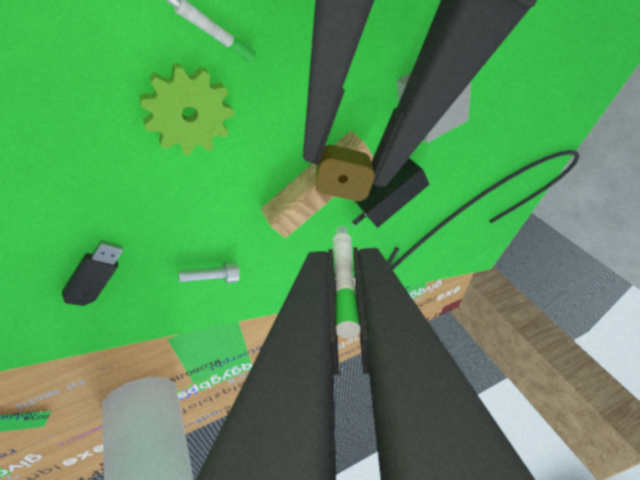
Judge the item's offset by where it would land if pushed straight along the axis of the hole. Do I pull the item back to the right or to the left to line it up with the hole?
right

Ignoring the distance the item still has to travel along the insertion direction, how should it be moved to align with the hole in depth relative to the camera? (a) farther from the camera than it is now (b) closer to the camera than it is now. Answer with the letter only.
a
